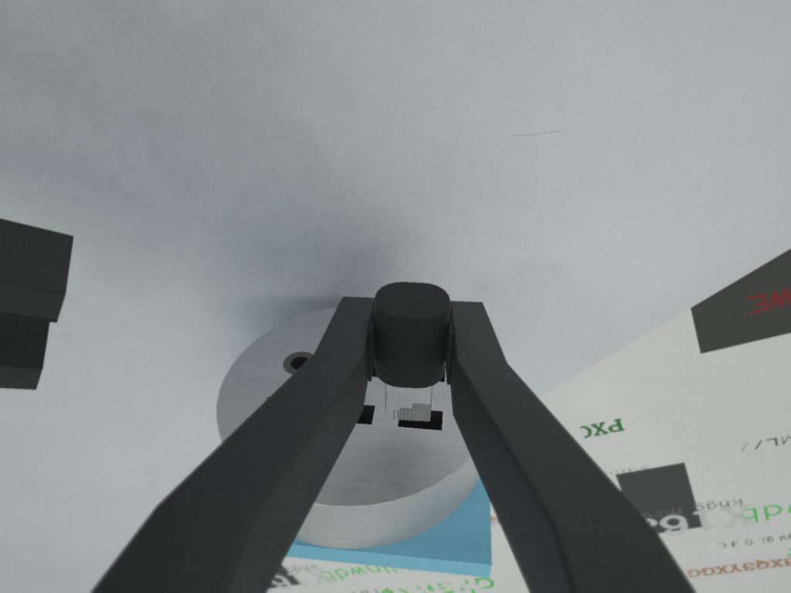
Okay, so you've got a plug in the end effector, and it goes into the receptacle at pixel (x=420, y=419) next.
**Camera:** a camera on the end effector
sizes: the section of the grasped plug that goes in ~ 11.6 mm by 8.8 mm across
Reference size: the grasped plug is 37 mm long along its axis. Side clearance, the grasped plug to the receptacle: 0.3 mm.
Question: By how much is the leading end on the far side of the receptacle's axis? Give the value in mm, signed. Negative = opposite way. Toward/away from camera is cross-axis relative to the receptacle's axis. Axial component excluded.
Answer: -6

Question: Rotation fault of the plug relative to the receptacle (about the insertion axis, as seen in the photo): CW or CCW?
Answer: CCW

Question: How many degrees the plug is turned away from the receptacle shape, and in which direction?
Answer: 3° counterclockwise

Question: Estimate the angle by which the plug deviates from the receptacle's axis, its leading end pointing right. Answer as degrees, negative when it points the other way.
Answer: -1

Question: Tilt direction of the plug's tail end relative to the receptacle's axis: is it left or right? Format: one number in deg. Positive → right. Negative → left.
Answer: 1

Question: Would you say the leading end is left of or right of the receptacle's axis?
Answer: left
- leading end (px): [407, 411]
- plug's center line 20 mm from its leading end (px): [410, 355]
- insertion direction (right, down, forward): [0.00, 0.80, 0.59]
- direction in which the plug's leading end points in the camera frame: [-0.01, 0.79, 0.61]
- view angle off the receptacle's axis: 42 deg
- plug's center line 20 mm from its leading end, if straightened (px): [409, 354]
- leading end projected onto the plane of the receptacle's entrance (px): [407, 434]
